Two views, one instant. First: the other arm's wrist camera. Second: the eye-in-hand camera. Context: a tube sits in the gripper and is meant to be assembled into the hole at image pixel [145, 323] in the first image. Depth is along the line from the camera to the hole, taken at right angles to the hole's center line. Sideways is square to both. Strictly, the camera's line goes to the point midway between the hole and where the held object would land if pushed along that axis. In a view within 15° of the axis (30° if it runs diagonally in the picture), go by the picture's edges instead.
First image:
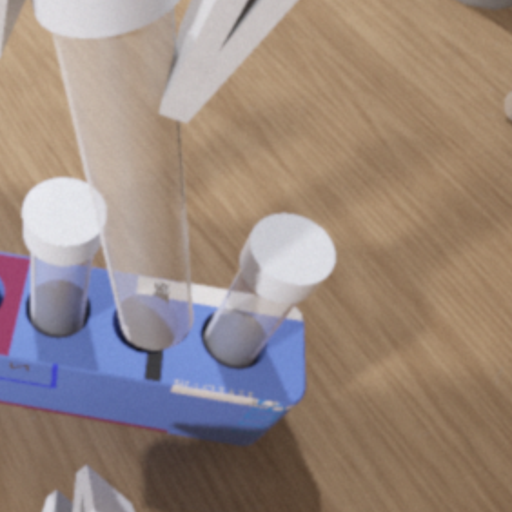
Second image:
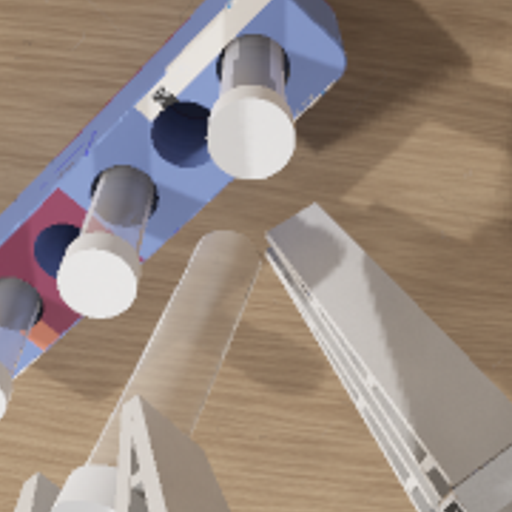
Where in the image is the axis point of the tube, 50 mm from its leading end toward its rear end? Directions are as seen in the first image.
(125, 110)

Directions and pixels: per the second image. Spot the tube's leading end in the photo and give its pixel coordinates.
(230, 254)

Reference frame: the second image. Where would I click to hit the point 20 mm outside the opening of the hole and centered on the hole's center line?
(179, 171)

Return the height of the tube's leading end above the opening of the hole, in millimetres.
33 mm

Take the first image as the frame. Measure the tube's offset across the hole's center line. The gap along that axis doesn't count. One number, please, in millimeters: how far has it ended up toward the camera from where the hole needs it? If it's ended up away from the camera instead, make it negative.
+17 mm

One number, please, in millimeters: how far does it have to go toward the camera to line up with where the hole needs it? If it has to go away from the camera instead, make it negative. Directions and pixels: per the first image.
-17 mm

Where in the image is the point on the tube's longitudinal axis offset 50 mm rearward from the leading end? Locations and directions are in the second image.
(149, 429)

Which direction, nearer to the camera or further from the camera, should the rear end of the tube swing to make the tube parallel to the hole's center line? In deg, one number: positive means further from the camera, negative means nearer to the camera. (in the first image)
-1

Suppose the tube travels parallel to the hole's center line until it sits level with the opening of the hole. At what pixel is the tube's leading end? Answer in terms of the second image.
(235, 184)

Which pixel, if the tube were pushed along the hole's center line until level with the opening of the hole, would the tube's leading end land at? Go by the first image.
(133, 384)

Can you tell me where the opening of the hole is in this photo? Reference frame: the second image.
(186, 135)

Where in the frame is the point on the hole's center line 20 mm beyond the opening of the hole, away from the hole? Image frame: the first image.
(159, 282)

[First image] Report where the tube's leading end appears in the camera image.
(157, 321)

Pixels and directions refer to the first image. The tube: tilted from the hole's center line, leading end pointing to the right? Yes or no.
yes

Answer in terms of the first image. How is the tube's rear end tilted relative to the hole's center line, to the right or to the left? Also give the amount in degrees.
left, 15 degrees

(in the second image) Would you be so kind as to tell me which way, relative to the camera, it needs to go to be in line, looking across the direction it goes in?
Toward the camera

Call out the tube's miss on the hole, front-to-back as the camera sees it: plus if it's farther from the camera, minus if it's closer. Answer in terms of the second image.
+11 mm
